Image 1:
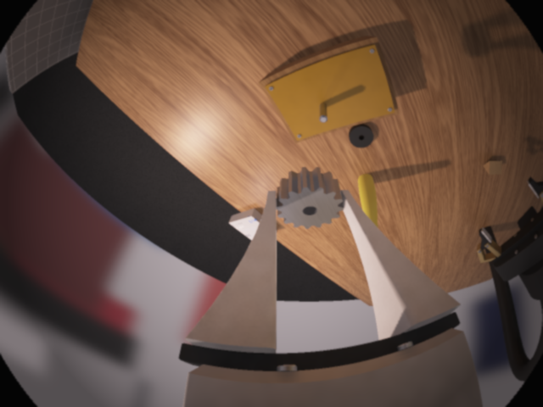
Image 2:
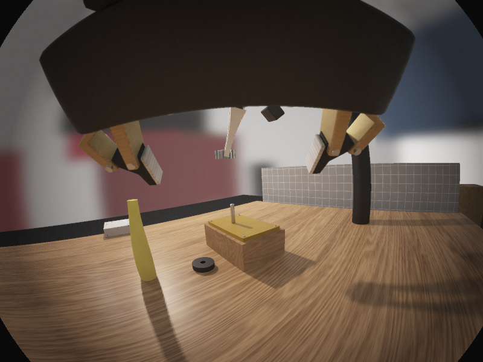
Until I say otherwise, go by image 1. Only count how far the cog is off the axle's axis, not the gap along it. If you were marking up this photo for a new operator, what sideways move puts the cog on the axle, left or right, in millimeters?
Right, 8.4 mm

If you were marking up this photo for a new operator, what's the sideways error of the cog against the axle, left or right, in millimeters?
Left, 8.4 mm

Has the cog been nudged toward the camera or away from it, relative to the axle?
Away from it

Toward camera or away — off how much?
7.0 mm away from the camera.

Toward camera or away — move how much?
7.0 mm toward the camera.

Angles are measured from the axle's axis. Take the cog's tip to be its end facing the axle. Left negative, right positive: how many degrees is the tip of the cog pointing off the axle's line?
-8°

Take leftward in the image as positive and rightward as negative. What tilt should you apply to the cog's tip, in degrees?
-8°

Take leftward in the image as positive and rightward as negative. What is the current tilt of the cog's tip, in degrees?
8°
